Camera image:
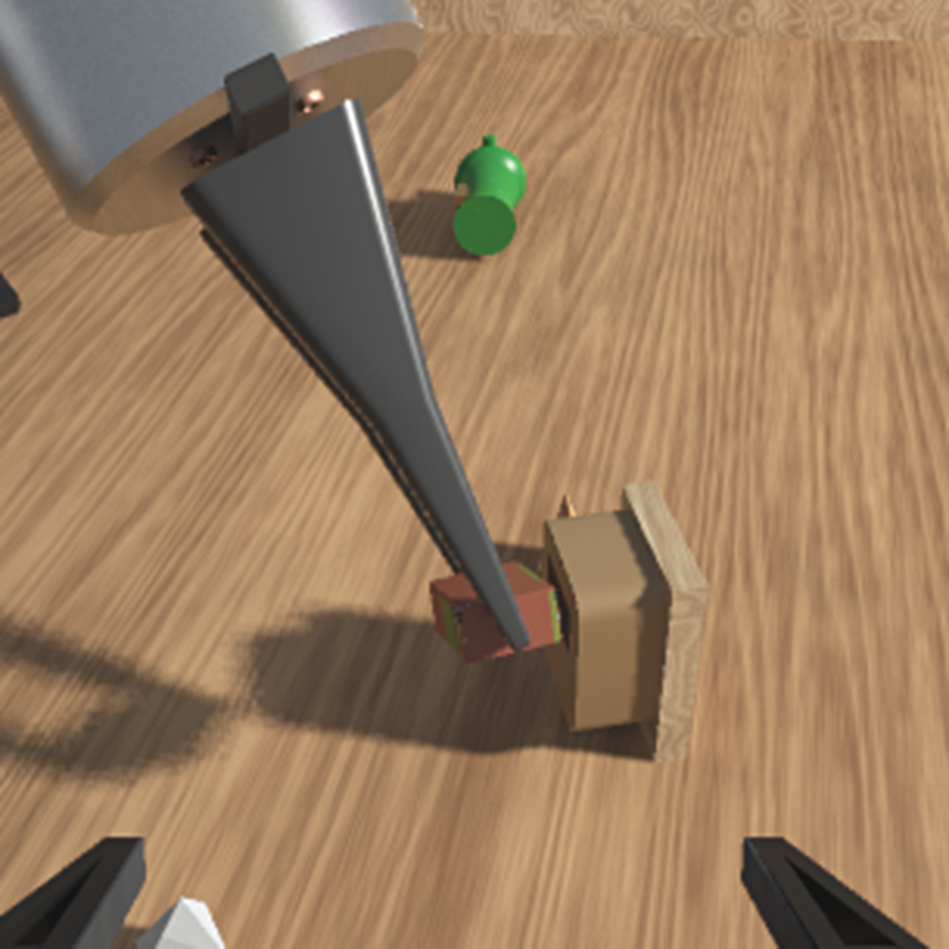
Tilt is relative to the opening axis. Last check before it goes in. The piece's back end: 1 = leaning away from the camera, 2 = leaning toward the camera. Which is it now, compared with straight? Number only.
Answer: 2

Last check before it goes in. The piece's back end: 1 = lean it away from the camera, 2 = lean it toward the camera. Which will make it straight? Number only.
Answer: 1

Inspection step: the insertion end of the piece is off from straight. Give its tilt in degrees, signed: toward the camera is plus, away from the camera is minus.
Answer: -8.2°

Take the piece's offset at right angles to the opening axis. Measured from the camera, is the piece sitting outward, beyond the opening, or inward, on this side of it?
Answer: Inward

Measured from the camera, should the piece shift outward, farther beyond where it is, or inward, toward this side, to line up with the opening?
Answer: Outward

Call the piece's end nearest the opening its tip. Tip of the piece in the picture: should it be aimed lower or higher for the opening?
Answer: lower

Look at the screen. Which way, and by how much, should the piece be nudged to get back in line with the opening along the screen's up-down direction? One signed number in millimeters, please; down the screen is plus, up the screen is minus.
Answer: +1 mm
